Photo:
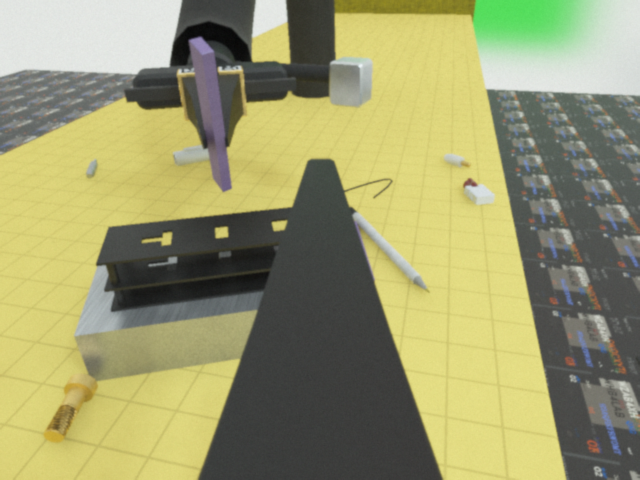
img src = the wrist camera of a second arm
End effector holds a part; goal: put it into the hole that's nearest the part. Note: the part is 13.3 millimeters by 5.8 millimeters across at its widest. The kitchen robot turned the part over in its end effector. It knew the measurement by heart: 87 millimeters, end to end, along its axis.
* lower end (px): [222, 184]
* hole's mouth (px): [221, 231]
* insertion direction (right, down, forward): [0.02, 0.85, 0.52]
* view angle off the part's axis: 45 degrees
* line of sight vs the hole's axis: 60 degrees
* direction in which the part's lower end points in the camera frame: [-0.05, 0.62, 0.79]
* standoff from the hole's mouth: 25 mm
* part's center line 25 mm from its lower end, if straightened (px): [217, 143]
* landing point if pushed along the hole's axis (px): [227, 220]
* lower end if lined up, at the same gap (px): [216, 193]
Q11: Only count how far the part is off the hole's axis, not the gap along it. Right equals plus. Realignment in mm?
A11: -4 mm
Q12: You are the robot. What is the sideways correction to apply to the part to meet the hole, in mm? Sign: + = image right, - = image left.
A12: -4 mm
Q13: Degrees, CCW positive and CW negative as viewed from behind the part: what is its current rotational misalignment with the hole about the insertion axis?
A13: 22°
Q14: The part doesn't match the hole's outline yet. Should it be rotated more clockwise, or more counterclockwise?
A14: It should be rotated more clockwise.
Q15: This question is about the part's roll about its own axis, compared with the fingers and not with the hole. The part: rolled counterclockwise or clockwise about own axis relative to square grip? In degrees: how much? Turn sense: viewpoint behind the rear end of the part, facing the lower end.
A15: 23 degrees counterclockwise
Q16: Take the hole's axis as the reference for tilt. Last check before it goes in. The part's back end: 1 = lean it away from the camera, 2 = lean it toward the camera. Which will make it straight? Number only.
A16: 1
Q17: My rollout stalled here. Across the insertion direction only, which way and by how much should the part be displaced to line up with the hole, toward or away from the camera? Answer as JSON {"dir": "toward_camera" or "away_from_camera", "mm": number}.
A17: {"dir": "toward_camera", "mm": 12}
